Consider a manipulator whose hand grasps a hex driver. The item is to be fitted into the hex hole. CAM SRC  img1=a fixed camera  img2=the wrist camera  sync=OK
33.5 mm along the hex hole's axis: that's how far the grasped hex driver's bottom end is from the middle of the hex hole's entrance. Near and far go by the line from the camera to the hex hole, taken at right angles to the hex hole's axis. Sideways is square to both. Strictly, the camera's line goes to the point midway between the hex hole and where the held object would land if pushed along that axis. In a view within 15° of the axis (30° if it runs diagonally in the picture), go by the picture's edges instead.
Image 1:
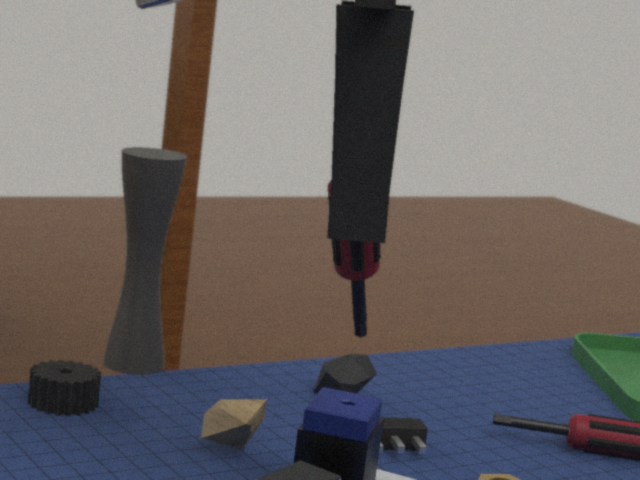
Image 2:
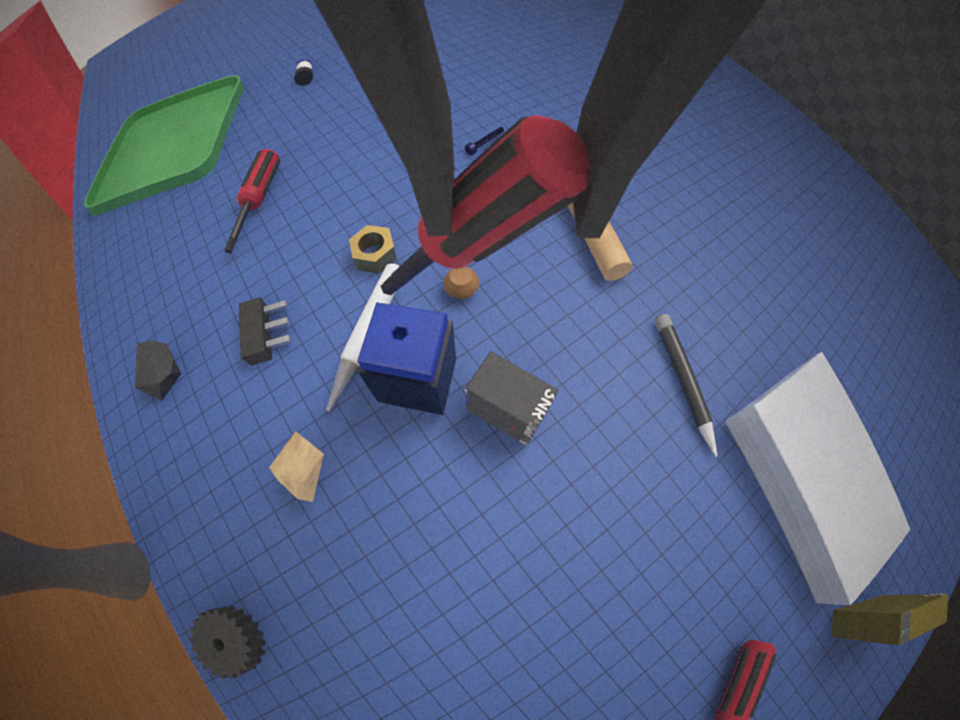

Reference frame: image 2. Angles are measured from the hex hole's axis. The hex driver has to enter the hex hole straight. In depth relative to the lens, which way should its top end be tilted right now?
Away from the lens
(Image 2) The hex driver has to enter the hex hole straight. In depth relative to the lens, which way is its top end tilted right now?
Toward the lens
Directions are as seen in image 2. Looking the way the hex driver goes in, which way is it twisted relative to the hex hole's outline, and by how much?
Counterclockwise, 11°
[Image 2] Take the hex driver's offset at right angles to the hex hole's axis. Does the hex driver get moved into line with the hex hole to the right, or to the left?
left
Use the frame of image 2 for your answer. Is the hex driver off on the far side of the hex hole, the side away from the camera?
Yes
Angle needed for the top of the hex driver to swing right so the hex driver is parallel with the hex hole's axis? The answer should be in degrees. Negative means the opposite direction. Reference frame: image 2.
-27
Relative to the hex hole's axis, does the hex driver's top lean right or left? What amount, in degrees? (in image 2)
27 deg right
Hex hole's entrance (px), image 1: (348, 402)
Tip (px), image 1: (360, 333)
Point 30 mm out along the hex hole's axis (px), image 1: (356, 340)
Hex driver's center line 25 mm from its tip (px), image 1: (358, 296)
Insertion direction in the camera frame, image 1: [-0.12, 0.97, 0.22]
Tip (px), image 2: (387, 288)
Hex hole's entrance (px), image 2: (399, 332)
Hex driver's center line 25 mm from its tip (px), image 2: (417, 262)
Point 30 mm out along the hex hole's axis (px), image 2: (387, 296)
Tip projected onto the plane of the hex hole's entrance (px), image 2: (400, 329)
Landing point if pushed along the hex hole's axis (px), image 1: (351, 403)
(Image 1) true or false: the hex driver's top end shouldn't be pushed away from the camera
false
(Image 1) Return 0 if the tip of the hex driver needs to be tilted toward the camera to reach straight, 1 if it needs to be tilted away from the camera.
0
